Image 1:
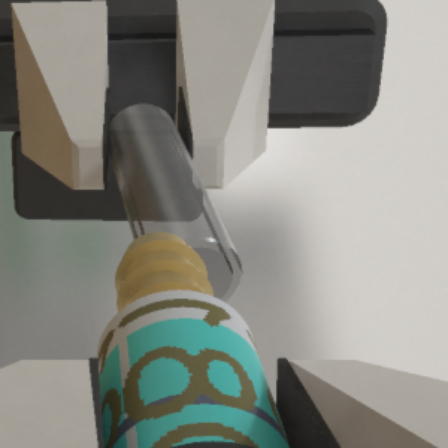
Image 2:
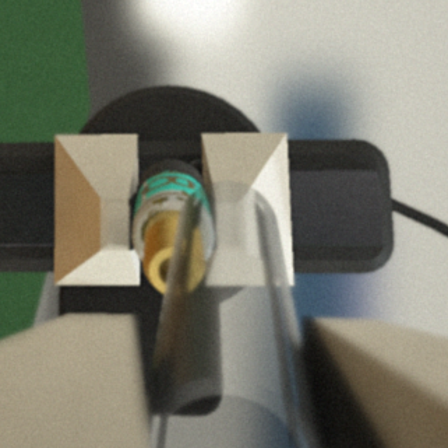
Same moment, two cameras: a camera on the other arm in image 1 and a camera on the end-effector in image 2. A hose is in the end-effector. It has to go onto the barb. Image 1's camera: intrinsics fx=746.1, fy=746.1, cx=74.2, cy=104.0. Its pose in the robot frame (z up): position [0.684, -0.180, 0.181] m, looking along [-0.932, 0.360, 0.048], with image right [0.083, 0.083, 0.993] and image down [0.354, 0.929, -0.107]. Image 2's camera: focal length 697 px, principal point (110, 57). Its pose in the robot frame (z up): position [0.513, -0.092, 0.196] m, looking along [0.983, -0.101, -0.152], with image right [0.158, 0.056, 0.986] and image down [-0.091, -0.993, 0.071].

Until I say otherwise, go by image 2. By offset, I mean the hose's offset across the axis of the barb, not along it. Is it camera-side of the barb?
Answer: Yes.
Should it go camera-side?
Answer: No.
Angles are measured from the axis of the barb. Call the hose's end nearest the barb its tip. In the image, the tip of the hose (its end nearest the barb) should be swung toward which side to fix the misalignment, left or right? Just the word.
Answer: left
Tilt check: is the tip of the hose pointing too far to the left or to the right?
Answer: right
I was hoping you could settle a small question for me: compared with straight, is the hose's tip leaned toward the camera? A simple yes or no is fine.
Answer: Yes
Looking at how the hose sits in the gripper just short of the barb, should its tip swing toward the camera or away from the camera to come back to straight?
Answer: Its tip should swing 3° away from the camera.
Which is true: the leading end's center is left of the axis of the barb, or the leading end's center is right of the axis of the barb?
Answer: right
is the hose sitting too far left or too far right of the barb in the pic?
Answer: too far right
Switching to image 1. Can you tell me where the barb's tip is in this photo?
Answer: (157, 261)
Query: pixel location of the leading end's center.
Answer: (195, 279)
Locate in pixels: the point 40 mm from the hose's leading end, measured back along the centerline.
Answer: (142, 141)
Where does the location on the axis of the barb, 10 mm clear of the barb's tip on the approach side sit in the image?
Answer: (149, 215)
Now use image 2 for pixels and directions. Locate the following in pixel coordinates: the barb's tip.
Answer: (174, 271)
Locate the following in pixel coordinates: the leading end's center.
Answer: (227, 227)
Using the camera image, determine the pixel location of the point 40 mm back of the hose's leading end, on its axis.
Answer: (228, 440)
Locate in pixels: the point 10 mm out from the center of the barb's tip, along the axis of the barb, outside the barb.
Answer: (175, 301)
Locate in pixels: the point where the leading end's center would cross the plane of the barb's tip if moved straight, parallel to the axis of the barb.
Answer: (219, 196)
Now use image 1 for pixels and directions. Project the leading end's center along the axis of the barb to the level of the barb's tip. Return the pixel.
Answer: (213, 348)
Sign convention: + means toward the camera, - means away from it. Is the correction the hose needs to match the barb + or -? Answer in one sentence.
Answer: The correction is +.
